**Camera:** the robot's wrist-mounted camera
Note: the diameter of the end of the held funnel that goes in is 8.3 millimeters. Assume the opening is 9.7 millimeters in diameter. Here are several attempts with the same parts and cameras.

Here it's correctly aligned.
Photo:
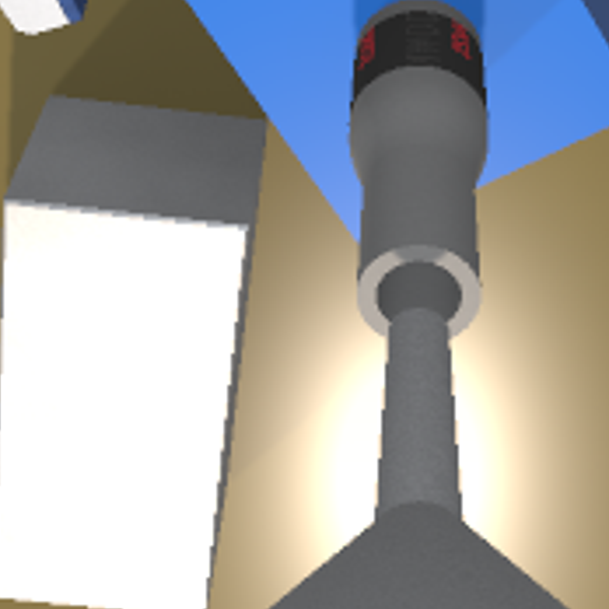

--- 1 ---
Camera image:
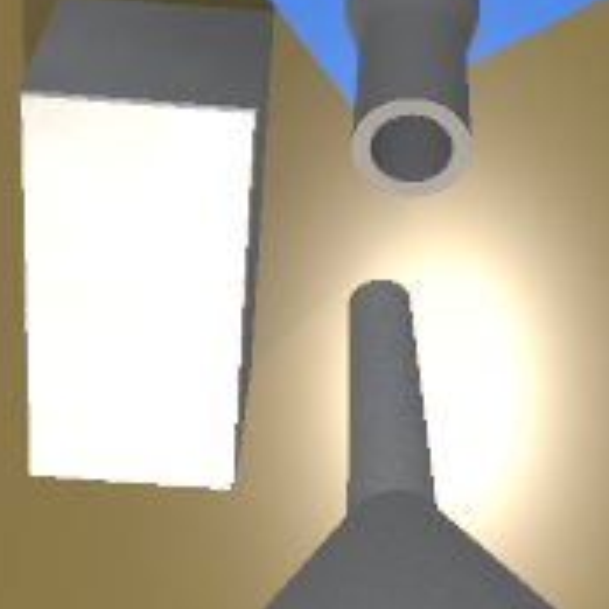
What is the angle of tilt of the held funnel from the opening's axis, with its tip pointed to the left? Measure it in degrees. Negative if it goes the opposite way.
4
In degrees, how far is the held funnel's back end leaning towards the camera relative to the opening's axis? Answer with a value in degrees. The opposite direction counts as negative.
-2
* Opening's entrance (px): (411, 148)
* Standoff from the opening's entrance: 18.3 mm

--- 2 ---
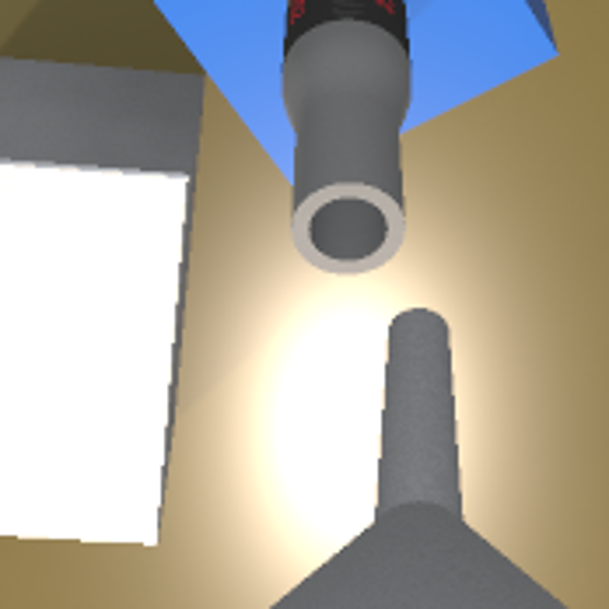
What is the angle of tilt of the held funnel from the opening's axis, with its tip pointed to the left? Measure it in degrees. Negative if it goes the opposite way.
-3
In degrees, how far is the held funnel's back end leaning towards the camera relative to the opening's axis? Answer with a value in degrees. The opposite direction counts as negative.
2
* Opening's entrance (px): (348, 229)
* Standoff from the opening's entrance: 21.8 mm

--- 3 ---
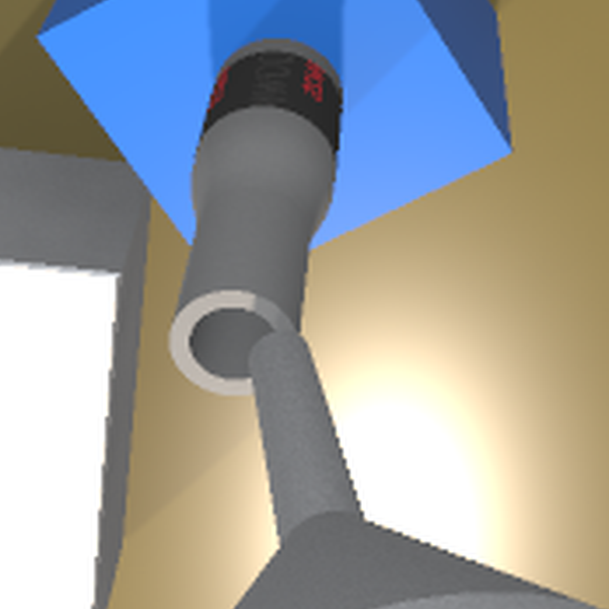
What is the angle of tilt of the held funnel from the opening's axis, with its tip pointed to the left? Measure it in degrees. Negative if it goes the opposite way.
14
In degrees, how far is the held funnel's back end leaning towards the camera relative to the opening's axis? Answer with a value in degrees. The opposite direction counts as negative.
3
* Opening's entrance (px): (233, 344)
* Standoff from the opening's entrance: 1.3 mm
